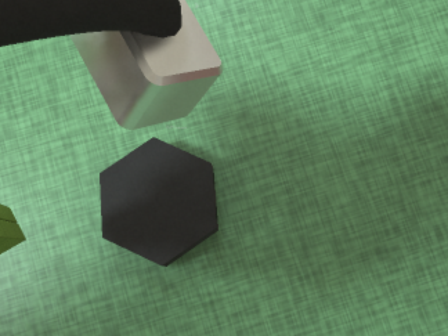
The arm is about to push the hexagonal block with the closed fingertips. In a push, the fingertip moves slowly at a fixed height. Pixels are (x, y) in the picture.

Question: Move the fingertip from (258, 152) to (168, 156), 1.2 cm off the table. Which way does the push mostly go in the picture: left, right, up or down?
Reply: left

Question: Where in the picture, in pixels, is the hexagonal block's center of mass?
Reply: (160, 202)

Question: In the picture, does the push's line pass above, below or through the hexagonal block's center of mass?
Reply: Above it

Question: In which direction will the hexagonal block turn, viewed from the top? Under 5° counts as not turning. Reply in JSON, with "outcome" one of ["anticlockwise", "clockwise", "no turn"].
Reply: {"outcome": "anticlockwise"}
